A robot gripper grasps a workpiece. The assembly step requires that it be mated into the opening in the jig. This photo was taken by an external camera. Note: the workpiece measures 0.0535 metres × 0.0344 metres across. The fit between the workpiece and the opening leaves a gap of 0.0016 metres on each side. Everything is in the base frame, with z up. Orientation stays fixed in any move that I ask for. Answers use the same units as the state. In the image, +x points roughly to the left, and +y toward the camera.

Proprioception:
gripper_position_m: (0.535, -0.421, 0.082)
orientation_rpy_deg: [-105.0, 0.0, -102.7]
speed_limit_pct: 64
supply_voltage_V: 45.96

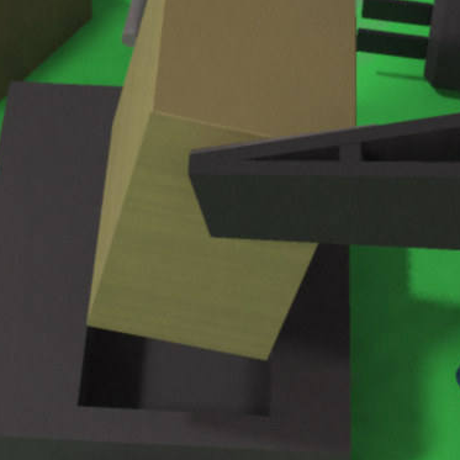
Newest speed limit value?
64%

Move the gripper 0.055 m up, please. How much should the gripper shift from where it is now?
(0.000, 0.000, 0.055)

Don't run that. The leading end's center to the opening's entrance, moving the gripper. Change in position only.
(0.000, -0.001, -0.020)
